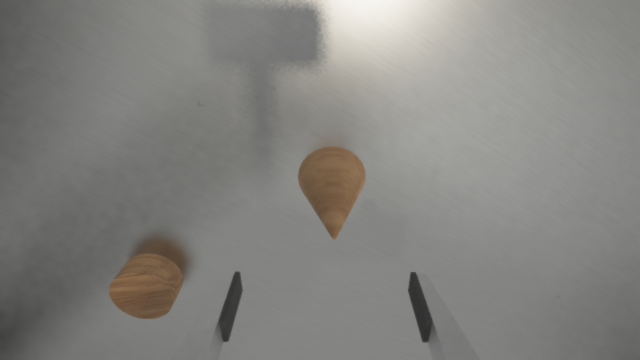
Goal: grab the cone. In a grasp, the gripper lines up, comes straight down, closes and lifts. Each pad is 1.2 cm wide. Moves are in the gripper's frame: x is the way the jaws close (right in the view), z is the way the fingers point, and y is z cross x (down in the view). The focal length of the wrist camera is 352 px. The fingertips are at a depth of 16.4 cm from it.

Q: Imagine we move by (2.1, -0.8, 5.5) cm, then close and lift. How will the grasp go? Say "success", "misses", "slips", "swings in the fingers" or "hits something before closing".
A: success

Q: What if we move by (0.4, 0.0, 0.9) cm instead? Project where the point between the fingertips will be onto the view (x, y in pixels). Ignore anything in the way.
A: (332, 267)

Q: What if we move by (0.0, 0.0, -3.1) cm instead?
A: (325, 338)
